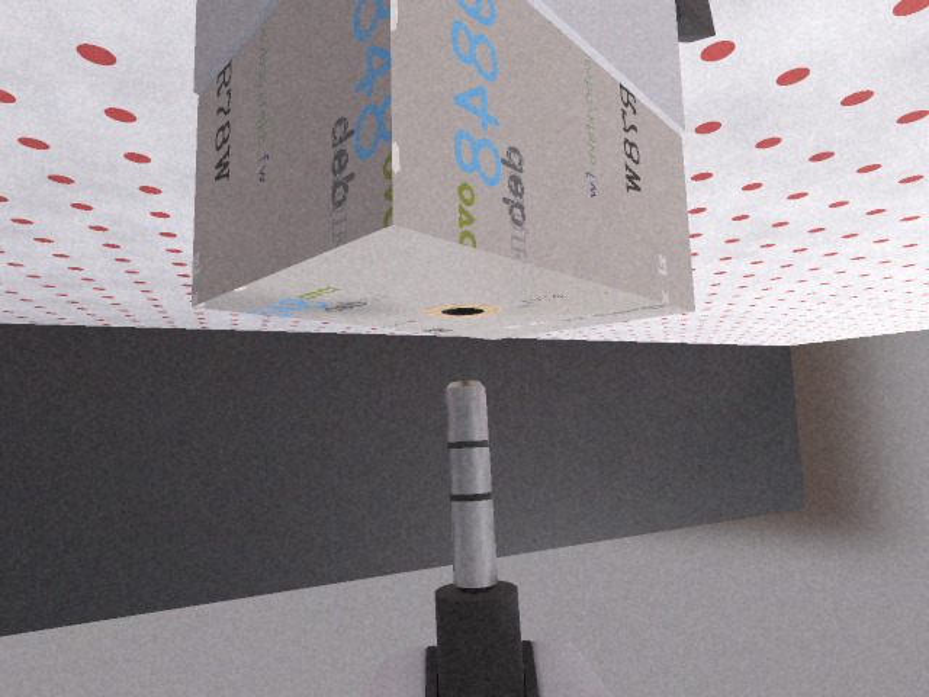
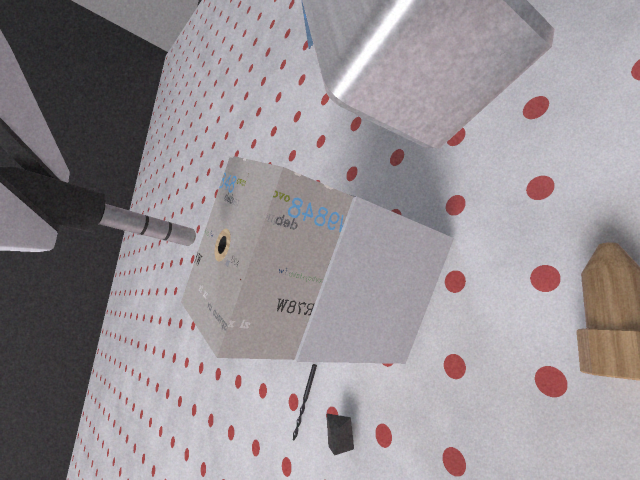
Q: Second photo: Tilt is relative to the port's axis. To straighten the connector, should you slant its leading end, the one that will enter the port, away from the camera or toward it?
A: toward

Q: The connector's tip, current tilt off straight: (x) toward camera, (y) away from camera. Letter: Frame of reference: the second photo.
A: y

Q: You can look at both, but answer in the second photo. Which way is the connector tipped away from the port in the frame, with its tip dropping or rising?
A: dropping

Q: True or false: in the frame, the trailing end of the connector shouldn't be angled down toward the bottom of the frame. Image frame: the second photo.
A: False
